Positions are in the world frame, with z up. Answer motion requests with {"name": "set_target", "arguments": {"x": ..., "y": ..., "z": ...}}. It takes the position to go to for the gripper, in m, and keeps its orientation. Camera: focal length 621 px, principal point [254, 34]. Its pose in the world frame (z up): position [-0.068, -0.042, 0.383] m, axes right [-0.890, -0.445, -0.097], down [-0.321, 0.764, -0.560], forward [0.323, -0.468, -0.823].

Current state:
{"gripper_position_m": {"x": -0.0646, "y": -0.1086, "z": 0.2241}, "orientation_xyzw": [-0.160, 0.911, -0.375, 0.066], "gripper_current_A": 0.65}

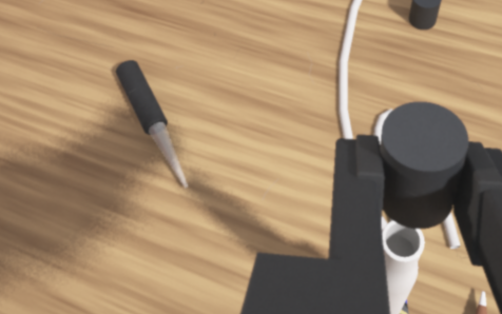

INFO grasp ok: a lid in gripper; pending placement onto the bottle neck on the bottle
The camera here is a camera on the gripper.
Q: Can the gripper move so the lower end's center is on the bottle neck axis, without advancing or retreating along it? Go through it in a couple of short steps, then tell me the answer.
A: Now at {"x": -0.0646, "y": -0.1086, "z": 0.2241}
Move by {"x": -0.0008, "y": -0.0011, "z": 0.0000}
x: -0.0646 - 0.0008 = -0.0654
y: -0.1086 - 0.0011 = -0.1097
z: 0.2241 + 0.0000 = 0.2241
Answer: {"name": "set_target", "arguments": {"x": -0.0654, "y": -0.1097, "z": 0.2241}}
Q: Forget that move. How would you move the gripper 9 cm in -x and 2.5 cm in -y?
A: {"name": "set_target", "arguments": {"x": -0.1546, "y": -0.1336, "z": 0.2241}}
